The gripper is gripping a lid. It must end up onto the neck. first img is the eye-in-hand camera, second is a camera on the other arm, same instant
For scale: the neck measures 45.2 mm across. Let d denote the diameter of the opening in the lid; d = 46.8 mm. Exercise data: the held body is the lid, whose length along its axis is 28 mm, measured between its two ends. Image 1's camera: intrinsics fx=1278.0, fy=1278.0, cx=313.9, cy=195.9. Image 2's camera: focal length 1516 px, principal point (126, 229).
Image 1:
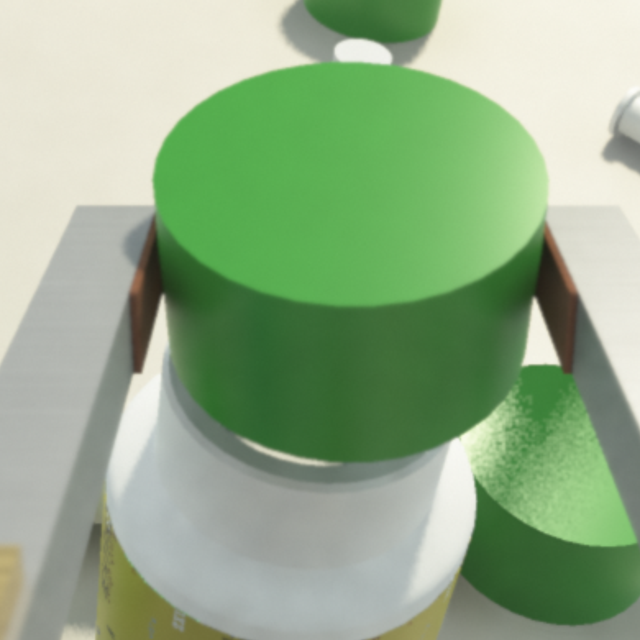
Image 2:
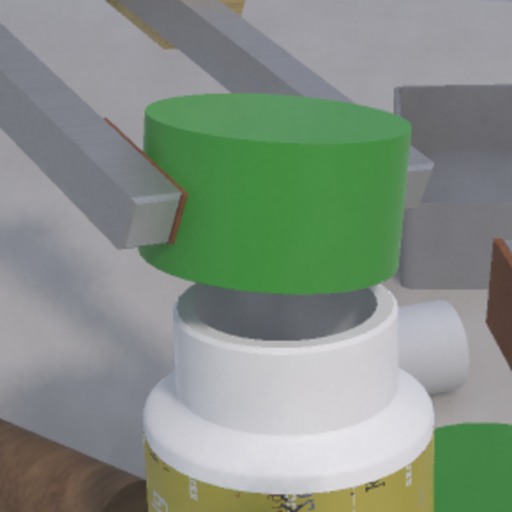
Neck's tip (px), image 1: (314, 368)
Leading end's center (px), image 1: (346, 323)
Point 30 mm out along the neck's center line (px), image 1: (344, 213)
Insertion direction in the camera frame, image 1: [-0.14, 0.78, 0.61]
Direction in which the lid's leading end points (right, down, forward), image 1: [0.00, 0.78, 0.63]
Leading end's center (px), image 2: (267, 256)
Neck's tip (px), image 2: (284, 302)
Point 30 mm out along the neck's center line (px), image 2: (280, 160)
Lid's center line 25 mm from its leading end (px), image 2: (276, 132)
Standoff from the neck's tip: 10.7 mm
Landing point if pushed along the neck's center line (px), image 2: (268, 305)
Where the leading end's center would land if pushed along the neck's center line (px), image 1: (335, 375)
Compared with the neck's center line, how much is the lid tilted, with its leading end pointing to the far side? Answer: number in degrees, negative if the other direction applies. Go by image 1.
+2
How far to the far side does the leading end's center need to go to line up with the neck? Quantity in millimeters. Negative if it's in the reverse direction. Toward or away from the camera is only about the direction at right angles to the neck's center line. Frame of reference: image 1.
+0.5
